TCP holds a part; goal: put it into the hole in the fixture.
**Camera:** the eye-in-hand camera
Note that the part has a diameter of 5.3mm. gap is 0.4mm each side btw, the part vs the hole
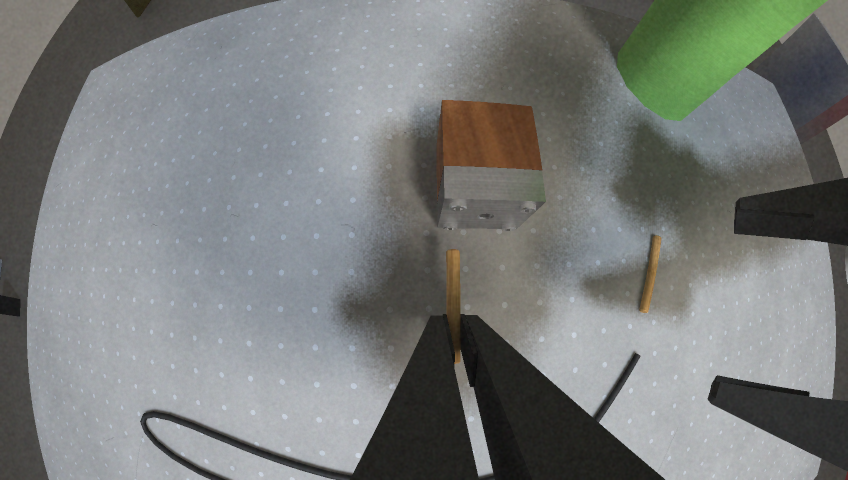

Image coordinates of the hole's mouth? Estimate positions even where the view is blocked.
[485, 216]
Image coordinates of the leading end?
[452, 250]
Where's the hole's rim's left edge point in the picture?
[478, 216]
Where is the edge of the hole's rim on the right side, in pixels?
[493, 216]
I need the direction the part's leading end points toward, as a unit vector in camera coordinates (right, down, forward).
[0.00, -0.97, 0.23]
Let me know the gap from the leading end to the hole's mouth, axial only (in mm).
14.8
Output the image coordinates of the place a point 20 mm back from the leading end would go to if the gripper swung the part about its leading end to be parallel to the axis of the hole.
[453, 301]
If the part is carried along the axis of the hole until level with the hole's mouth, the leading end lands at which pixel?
[452, 214]
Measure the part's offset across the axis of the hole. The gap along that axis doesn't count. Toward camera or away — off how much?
4.6 mm toward the camera.
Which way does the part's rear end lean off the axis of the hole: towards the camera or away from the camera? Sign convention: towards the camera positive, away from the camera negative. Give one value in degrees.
0.0
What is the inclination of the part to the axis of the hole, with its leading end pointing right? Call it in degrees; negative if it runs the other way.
0.0
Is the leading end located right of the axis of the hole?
No
